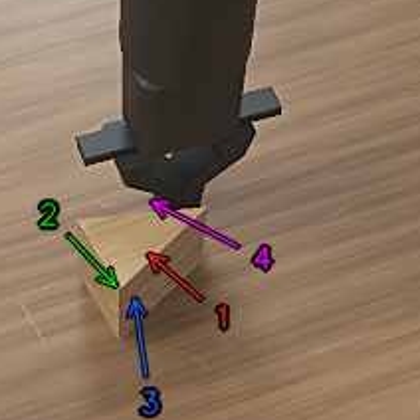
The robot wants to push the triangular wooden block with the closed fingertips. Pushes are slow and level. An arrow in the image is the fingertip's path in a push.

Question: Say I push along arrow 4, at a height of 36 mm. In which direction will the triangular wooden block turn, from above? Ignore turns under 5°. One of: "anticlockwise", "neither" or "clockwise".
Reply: anticlockwise
